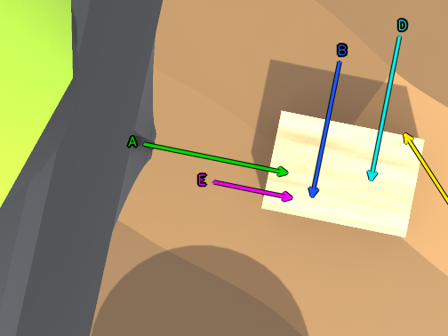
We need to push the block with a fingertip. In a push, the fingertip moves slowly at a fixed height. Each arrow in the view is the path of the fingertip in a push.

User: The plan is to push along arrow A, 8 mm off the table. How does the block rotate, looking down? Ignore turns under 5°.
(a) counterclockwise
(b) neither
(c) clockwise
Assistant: b
